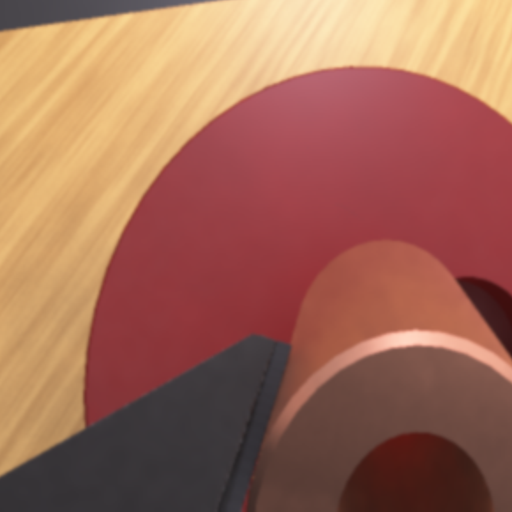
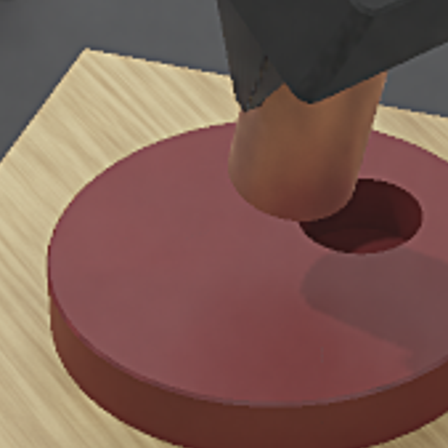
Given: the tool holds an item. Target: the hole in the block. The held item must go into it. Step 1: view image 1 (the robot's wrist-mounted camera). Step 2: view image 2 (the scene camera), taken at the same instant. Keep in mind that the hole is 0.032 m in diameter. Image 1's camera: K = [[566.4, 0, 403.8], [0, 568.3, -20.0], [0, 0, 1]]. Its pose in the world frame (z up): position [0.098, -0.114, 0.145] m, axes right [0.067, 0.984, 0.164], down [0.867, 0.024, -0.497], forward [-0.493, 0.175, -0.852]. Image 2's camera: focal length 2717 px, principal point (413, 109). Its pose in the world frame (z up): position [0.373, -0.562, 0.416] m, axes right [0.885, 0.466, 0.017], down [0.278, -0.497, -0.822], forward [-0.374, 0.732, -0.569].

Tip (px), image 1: (383, 335)
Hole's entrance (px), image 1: (472, 358)
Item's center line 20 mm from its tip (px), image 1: (391, 382)
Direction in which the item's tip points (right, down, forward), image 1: [-0.09, 0.26, 0.96]
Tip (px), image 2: (291, 171)
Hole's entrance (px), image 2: (360, 215)
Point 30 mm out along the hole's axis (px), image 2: (361, 118)
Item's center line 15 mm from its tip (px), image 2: (302, 130)
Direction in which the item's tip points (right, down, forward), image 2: [-0.20, 0.68, 0.71]
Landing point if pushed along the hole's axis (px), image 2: (292, 256)
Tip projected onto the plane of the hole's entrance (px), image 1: (368, 331)
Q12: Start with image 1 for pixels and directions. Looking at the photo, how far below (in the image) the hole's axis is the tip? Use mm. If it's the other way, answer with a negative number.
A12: -5.1
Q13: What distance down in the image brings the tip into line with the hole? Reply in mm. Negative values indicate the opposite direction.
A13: +5.1
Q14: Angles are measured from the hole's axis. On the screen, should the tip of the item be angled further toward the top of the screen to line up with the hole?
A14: No
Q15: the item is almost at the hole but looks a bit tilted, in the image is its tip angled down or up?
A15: its tip is angled up.
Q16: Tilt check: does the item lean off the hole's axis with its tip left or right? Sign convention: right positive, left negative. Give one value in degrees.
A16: +3.8
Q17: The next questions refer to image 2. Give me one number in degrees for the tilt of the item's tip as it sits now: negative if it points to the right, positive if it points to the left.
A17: +10.5°
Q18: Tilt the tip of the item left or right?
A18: Right
